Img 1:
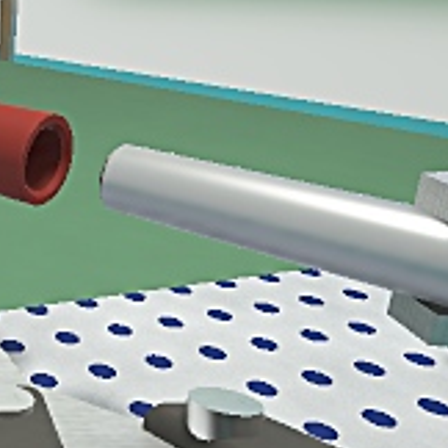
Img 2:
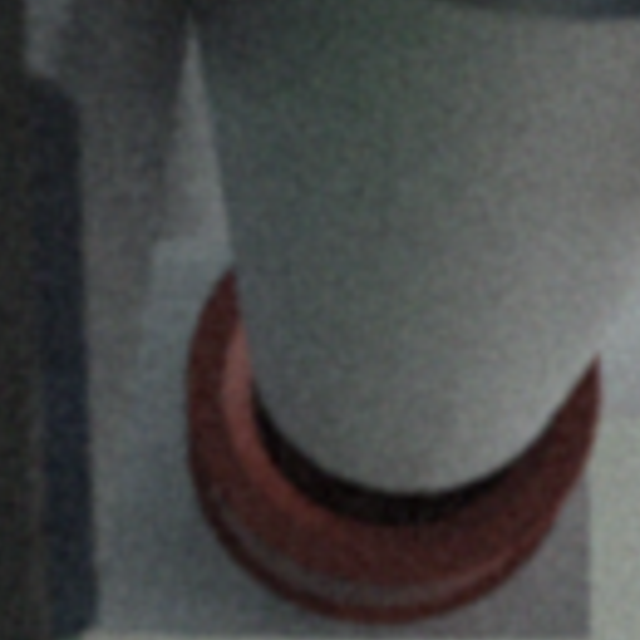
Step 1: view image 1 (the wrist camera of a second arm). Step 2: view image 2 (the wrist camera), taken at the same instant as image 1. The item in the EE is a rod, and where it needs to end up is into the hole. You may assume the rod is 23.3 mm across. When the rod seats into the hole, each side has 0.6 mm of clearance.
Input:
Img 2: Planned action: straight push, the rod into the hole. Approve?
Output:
Yes. It's lined up and straight, so slide it straight in.
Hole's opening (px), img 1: [47, 160]
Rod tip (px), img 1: [114, 176]
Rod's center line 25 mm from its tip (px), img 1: [186, 194]
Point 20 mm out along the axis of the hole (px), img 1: [96, 172]
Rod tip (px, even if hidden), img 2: [409, 339]
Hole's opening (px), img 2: [394, 386]
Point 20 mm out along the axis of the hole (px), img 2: [402, 350]
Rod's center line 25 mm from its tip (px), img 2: [425, 273]
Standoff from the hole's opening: 26 mm
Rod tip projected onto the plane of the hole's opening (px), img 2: [397, 388]
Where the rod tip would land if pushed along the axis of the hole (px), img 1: [48, 159]
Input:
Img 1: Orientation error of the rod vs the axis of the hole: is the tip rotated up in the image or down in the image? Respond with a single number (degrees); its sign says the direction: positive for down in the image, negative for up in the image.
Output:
0
